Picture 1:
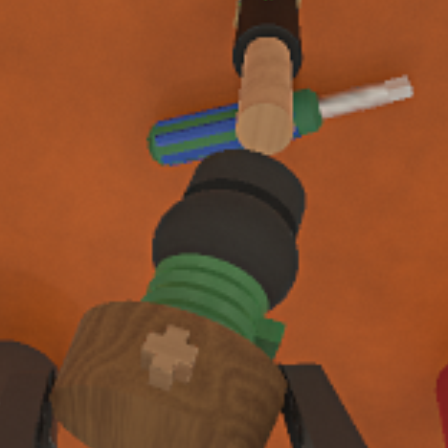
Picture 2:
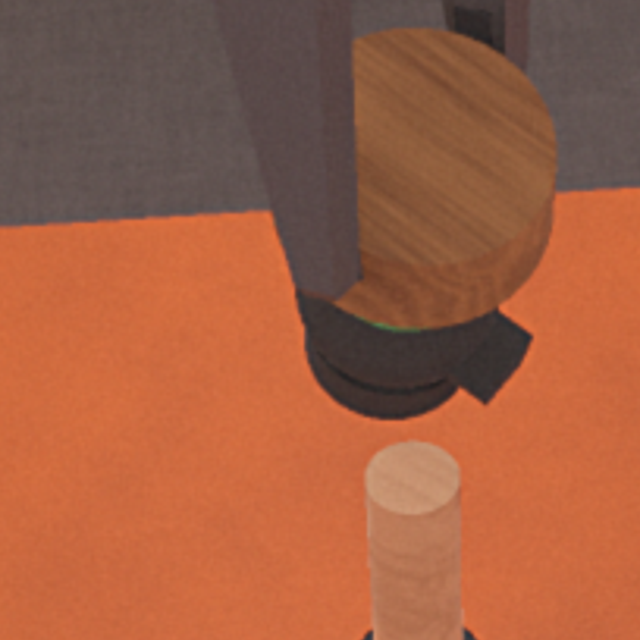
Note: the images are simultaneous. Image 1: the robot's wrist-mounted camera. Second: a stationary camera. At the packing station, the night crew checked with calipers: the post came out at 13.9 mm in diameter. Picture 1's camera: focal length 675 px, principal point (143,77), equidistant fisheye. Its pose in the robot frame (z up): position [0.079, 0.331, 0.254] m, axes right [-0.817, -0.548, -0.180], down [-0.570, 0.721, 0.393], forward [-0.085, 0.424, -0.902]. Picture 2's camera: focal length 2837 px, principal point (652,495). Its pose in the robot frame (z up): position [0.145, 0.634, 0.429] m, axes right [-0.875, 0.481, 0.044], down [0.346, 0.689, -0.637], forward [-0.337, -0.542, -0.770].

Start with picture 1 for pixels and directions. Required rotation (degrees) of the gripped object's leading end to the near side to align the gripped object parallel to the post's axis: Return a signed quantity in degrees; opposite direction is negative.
-13
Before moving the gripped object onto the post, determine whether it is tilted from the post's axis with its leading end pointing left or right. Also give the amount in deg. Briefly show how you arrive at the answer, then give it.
Leading end at (249,192)
50 mm back along its center line: (160,414)
If it were straight, that would be at (229,385)
The difference has a component of 70.2 px left
At about 6.89 px/mm, that's 70.2 / 6.89 = 10.2 mm
Its back end leans asin(10.2 / 50) = 12° that way, so its leading end points right
Answer: 12° right
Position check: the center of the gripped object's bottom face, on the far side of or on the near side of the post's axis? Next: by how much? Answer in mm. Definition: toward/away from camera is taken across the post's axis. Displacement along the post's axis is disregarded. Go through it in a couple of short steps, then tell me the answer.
Picture 1: leading end at (249,192), post at (264,129)
Picture 2: leading end at (388,344), post at (412,477)
Let g be the gap along the axis, d the offset away from picture 1's camera, and s the offset to the right in picture 1
s ≈ -2.5 mm
In picture 1 it looks 12.4 mm out along the axis: 0.46 g + 0.89 d + 0.01 s = 12.4
In picture 2 it looks 18.3 mm out along the axis: 0.64 g - 0.39 d + 0.66 s = 18.3
Solving: g = 30.2 mm, d = -1.6 mm
Answer: 1.6 mm to the near side
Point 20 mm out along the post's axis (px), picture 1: (262,173)
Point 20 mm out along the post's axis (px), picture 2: (409,385)
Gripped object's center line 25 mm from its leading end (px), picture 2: (402,260)
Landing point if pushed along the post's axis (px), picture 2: (394,484)
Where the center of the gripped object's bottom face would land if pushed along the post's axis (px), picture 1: (254,123)
